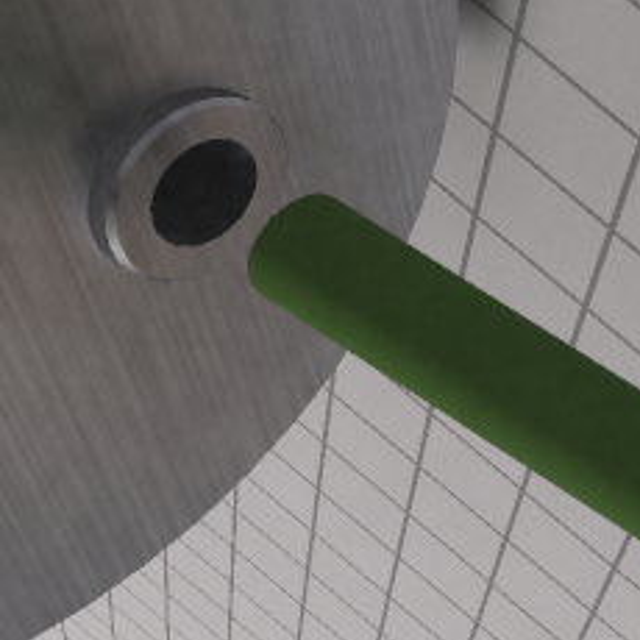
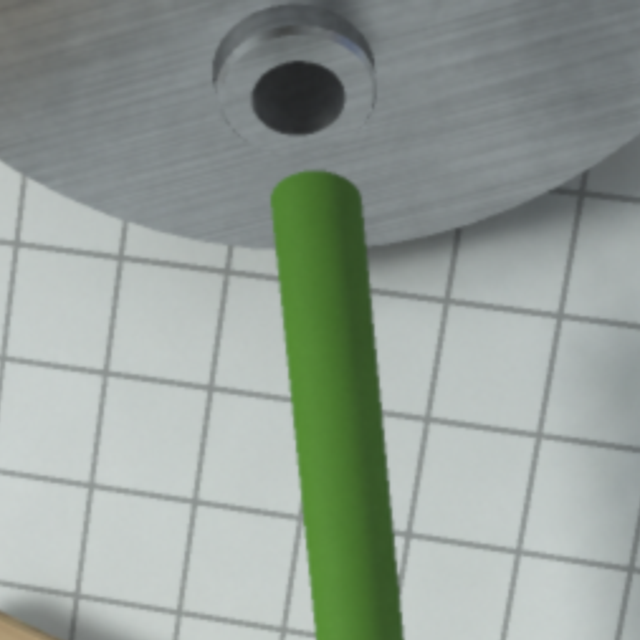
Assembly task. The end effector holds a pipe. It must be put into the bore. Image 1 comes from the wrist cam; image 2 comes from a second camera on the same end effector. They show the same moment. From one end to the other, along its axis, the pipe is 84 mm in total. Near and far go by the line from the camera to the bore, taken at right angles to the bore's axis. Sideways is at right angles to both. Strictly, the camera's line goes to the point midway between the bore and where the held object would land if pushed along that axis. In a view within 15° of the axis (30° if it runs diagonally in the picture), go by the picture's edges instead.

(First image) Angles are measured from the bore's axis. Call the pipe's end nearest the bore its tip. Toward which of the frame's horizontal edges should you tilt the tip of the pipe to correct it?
Toward the bottom edge
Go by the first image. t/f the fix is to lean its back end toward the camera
true
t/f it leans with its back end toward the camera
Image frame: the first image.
false
